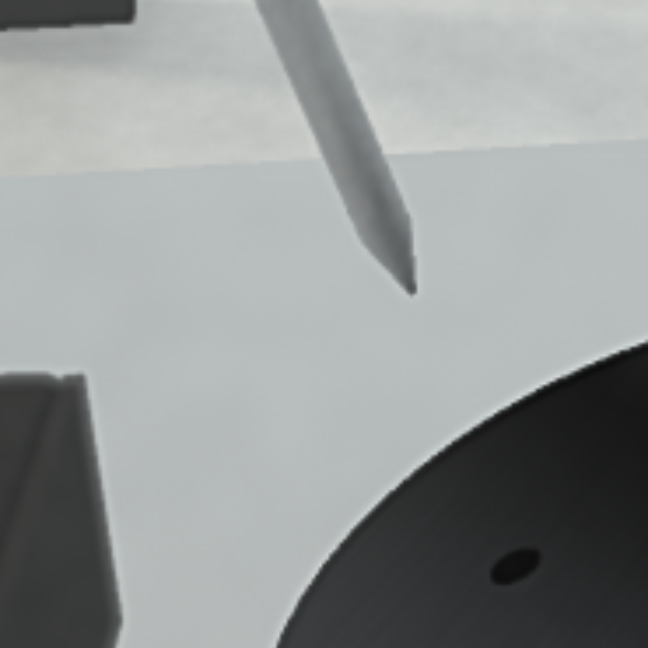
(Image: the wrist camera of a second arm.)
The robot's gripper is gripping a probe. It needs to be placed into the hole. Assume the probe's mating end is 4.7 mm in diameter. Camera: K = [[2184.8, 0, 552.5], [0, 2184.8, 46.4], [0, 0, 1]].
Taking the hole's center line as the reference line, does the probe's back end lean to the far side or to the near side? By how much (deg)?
11.7° to the near side
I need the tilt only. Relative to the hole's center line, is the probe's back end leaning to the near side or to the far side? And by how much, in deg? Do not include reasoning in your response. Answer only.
11.7° to the near side
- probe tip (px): x=412, y=292
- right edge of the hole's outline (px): x=540, y=553
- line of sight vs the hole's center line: 59.1°
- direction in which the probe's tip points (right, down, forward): [0.29, 0.81, 0.51]
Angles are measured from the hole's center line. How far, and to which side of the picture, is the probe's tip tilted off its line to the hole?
2.2° to the left
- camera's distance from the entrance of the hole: 20.0 cm
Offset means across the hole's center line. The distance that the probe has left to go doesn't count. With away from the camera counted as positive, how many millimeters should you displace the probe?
-2.4 mm
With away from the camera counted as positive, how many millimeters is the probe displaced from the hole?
2.4 mm
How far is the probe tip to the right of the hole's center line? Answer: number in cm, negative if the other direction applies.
0.25
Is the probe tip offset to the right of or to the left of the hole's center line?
right
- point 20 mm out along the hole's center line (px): x=425, y=383
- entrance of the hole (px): x=515, y=566
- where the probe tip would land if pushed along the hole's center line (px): x=534, y=540
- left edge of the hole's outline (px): x=490, y=579
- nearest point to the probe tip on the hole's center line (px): x=391, y=315
